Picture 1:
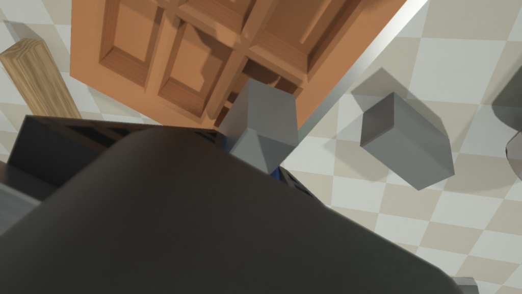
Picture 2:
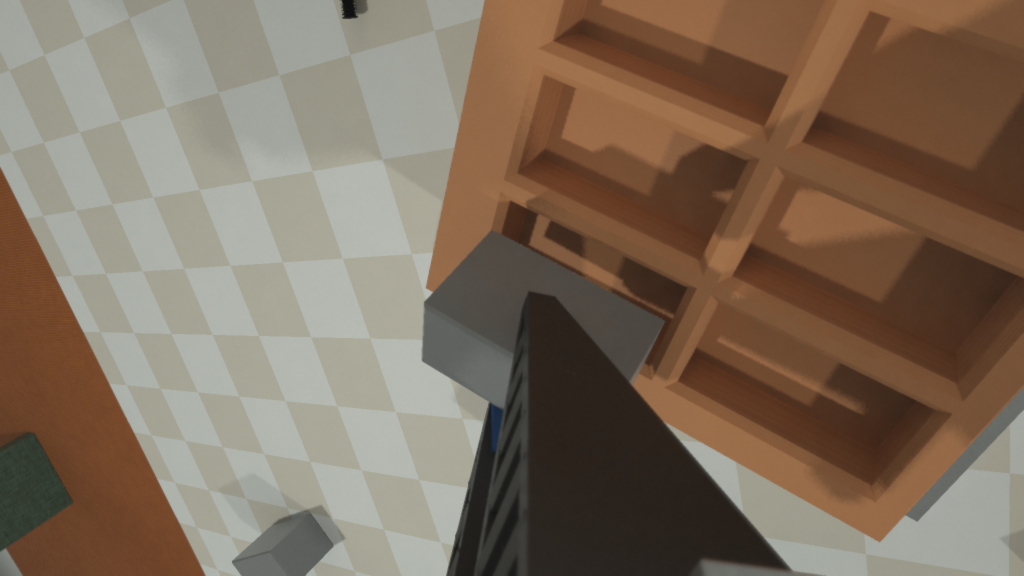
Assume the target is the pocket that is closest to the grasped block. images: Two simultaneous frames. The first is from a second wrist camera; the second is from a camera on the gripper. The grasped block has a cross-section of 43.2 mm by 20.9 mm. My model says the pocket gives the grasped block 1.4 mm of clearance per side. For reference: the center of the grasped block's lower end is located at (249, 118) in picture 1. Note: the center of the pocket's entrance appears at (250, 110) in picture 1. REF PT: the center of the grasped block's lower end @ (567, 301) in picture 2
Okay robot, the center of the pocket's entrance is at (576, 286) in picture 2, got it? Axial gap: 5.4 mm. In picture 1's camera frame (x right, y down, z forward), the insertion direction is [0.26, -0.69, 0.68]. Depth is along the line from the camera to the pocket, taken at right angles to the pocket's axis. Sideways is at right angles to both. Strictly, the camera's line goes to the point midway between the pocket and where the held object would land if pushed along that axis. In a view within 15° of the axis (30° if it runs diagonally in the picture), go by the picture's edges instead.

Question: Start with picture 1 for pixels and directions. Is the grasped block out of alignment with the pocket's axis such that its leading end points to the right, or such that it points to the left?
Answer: left

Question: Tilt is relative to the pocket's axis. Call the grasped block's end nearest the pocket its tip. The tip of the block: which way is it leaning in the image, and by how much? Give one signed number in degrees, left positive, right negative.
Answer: 15.8°

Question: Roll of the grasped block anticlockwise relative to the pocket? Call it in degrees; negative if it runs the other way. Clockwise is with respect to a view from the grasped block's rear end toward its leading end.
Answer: -2.0

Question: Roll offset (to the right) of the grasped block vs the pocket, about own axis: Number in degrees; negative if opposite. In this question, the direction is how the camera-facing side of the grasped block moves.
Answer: 2.0

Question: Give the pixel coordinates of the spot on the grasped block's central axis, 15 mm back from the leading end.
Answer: (248, 144)

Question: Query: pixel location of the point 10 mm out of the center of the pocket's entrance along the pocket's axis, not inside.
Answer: (244, 124)

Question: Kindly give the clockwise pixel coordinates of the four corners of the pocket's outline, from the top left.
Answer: (247, 60), (297, 89), (252, 149), (211, 127)

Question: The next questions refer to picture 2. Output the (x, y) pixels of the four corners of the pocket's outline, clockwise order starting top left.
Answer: (506, 202), (684, 291), (647, 370), (484, 282)

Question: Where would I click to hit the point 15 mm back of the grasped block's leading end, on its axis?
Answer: (535, 344)

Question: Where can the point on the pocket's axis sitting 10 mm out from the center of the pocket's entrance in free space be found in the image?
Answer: (558, 304)

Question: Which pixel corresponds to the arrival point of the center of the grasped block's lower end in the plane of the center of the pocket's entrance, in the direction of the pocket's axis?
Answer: (577, 291)

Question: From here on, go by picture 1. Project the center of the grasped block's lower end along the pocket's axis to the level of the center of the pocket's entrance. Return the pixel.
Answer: (253, 110)
